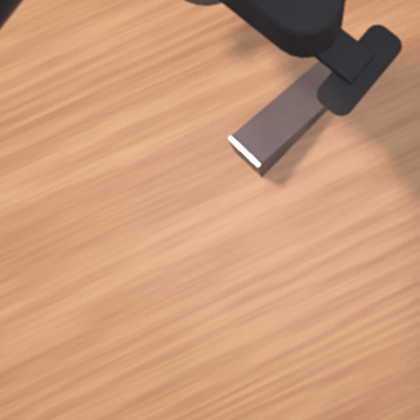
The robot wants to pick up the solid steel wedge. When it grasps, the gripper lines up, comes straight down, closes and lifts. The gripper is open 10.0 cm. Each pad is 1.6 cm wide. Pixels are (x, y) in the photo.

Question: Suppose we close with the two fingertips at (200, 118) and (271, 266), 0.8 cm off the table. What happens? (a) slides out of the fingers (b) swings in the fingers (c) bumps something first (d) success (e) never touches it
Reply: a
